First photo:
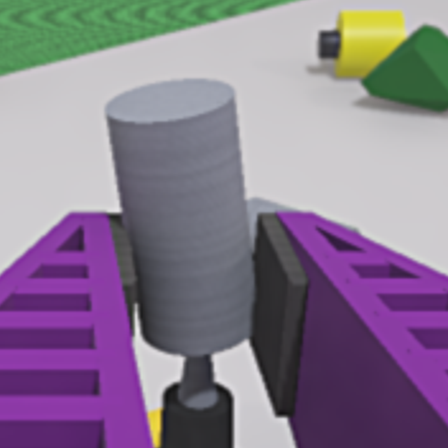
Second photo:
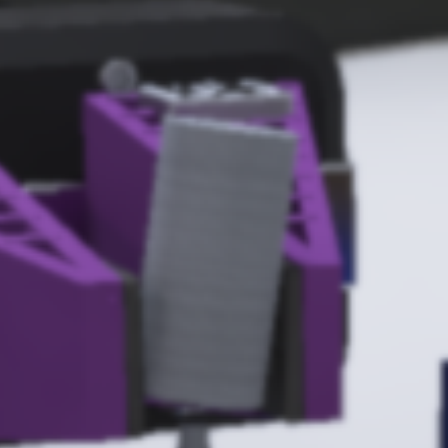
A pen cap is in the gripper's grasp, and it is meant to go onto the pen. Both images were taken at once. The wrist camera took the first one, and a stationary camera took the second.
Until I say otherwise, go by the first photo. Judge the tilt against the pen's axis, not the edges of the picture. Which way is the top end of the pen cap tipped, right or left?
It's tipped left.
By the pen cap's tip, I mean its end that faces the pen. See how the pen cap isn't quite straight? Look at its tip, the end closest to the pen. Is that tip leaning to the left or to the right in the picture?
Right
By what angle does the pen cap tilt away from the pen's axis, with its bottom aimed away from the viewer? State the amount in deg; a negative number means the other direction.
2
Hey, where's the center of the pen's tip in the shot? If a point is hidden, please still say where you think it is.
(198, 346)
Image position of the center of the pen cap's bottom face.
(198, 326)
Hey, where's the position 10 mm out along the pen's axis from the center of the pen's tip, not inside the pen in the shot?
(200, 276)
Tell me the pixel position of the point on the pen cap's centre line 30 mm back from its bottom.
(169, 102)
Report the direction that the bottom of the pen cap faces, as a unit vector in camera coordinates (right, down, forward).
[0.17, 0.90, 0.41]
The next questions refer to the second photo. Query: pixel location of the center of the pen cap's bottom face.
(194, 397)
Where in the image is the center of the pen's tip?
(193, 422)
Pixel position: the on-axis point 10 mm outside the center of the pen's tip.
(194, 334)
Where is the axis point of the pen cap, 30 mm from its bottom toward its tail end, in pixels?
(230, 130)
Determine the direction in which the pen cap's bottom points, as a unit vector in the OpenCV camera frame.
[-0.13, 0.98, 0.12]
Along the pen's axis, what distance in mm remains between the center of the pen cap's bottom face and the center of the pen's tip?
2.9 mm
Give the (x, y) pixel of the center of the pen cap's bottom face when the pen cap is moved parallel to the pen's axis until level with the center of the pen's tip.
(194, 423)
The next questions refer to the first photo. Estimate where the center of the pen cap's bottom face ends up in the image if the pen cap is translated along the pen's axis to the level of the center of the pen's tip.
(198, 345)
